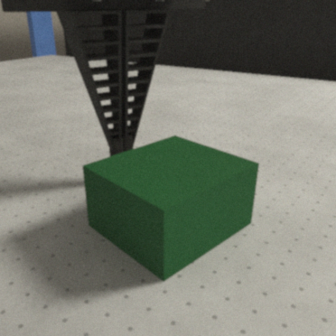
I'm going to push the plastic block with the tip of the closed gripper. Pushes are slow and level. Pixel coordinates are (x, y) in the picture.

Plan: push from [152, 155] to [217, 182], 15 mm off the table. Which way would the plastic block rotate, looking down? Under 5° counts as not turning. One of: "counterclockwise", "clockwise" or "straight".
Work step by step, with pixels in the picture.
In the picture, it goes mostly right.
The center of mass is at [170, 195].
The push's line passes above the center of mass.
Pushing right, above the center of mass, turns it clockwise.
Answer: clockwise
